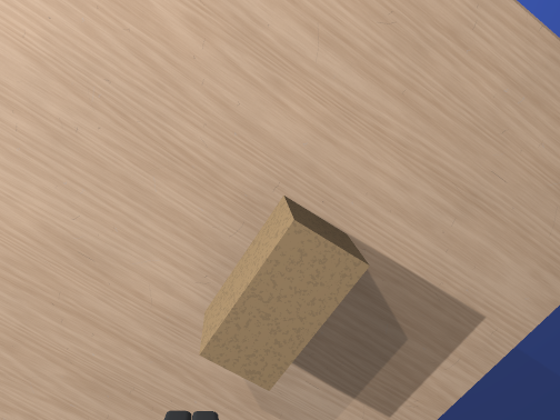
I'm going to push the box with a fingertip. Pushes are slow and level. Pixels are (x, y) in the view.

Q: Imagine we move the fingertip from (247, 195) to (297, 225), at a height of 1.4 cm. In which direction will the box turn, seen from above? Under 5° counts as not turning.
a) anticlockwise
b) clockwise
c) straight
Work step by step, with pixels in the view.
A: In the view, it goes mostly right.
The center of mass is at (276, 291). Projected to the push's height, it's at (274, 283).
The push's line passes above the center of mass.
Pushing right, above the center of mass, turns it clockwise.
Answer: b
